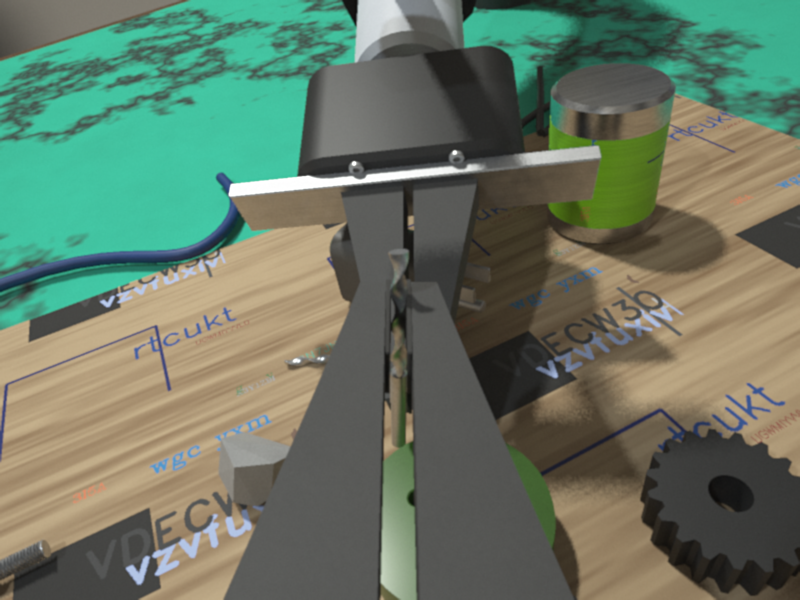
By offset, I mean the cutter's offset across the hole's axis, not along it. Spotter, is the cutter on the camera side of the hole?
No

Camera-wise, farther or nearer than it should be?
Farther

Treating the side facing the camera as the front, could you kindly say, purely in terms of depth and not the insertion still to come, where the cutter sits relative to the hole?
Behind it

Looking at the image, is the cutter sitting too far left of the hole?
Yes

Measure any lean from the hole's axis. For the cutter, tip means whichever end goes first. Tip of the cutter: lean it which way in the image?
Right

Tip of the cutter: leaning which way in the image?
Left

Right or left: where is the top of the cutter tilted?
right
